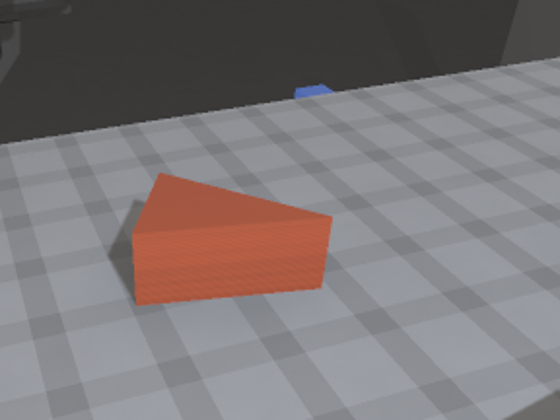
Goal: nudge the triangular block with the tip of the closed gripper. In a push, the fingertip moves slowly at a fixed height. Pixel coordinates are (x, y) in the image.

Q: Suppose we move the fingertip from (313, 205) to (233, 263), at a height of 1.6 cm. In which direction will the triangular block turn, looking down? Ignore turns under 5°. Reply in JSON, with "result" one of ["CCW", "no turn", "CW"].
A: {"result": "CW"}
